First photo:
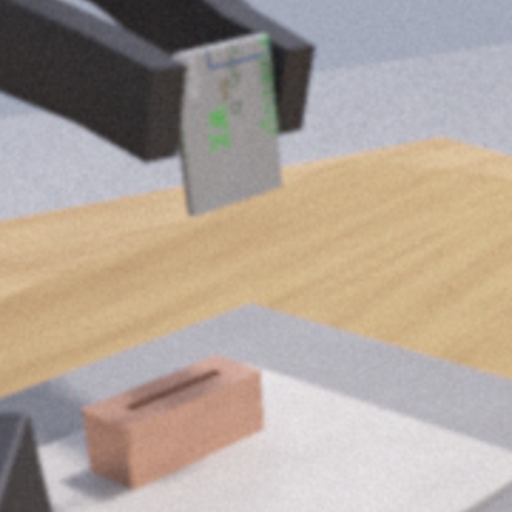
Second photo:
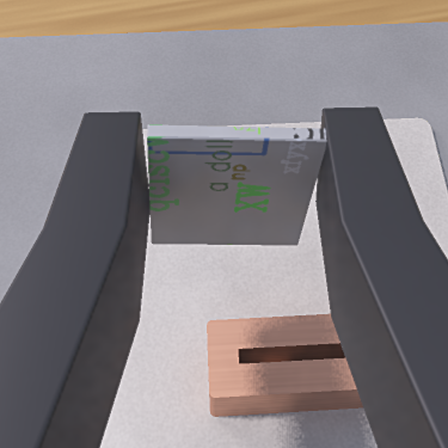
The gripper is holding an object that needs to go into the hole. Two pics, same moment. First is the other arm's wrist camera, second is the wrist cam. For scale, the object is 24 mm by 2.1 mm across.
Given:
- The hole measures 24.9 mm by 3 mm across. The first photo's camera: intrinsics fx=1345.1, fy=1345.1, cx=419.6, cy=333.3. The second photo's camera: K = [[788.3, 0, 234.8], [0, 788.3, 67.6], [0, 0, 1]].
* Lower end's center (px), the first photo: (236, 201)
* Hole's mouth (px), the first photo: (174, 389)
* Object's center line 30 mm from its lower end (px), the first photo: (220, 55)
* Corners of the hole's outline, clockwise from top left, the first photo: (122, 407), (214, 369), (223, 372), (132, 411)
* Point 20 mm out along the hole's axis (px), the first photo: (165, 300)
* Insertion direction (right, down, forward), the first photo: [0.02, 0.93, 0.36]
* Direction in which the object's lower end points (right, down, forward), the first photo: [0.05, 0.92, 0.40]
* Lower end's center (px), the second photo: (224, 239)
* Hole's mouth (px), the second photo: (300, 352)
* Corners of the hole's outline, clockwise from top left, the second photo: (238, 348), (361, 341), (364, 357), (239, 364)
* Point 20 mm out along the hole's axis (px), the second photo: (310, 316)
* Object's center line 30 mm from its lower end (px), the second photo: (236, 140)
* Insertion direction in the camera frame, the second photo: [-0.02, 0.61, 0.79]
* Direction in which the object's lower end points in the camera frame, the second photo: [-0.06, 0.62, 0.78]
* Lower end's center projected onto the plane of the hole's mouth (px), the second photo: (223, 323)
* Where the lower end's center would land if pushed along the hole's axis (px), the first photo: (249, 374)

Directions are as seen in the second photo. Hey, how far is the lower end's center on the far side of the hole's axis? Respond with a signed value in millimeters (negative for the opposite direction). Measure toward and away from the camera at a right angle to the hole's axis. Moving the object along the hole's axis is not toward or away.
3.6

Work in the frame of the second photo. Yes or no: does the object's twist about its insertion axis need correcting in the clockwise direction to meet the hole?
No

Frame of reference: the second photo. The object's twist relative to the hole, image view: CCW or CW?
CW

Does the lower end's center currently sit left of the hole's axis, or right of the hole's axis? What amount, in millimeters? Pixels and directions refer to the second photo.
Left, 16.1 mm

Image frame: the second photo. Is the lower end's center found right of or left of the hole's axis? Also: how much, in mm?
Left, 16.1 mm
